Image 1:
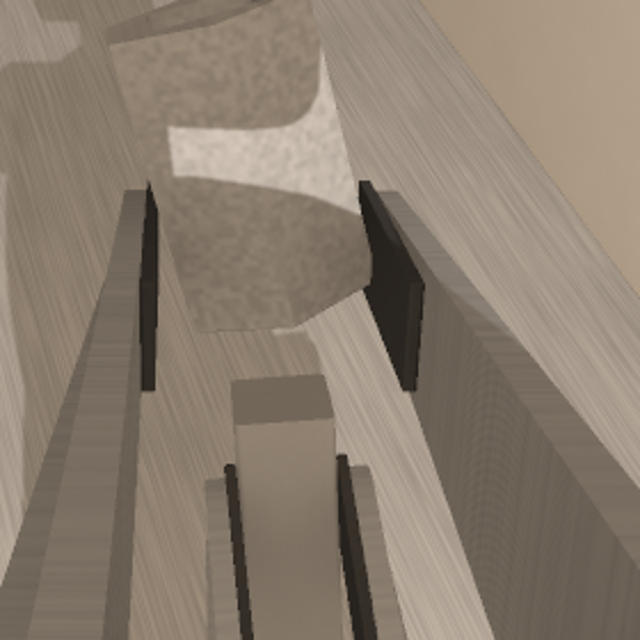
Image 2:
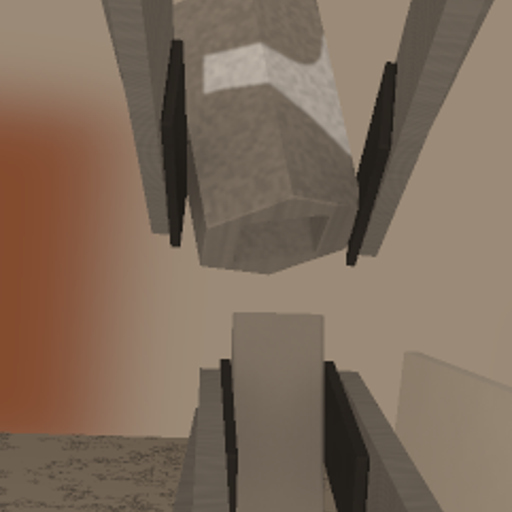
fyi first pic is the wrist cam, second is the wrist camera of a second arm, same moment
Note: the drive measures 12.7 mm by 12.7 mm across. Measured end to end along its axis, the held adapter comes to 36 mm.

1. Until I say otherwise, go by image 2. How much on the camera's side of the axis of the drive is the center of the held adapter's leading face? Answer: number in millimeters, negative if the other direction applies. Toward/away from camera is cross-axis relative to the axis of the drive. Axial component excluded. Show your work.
Image 2: leading end at [279, 239], drive at [276, 328]
Image 1: leading end at [277, 288], drive at [280, 398]
Let g be the gap along the axis, d the offset away from image 2's camera, and s the offset to the right in image 2
s ≈ 0.4 mm
In image 2 it looks 13.2 mm out along the axis: 0.94 g - 0.34 d = 13.2
In image 1 it looks 13.8 mm out along the axis: 0.89 g + 0.46 d = 13.8
Solving: g = 14.6 mm, d = 1.7 mm
So: -1.7
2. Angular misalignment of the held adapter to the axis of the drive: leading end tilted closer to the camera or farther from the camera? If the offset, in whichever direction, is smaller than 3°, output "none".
none
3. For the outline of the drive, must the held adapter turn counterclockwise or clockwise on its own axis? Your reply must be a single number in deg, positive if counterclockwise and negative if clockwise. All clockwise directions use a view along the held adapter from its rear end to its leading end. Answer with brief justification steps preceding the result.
Across its leading end, its midline runs from [203, 248] to [354, 230]
Matched to the drive, that would run from [203, 251] to [355, 227]
So it's rolled about 5° counterclockwise
So: -5
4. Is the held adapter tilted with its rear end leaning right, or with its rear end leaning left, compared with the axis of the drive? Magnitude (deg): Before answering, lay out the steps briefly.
Leading end at [279, 239]
30 mm back along its center line: [244, 64]
If it were straight, that would be at [282, 61]
The difference has a component of 37.6 px left
At about 6.43 px/mm, that's 37.6 / 6.43 = 5.8 mm
Its rear end leans asin(5.8 / 30) = 11° that way, so its leading end points right
So: Left, 11°
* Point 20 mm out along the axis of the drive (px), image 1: [273, 254]
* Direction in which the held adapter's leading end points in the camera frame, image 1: [0.26, 0.90, 0.34]
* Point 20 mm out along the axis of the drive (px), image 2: [277, 201]
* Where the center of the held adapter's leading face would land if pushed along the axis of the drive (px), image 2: [278, 332]
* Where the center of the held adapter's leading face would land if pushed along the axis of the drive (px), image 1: [283, 392]
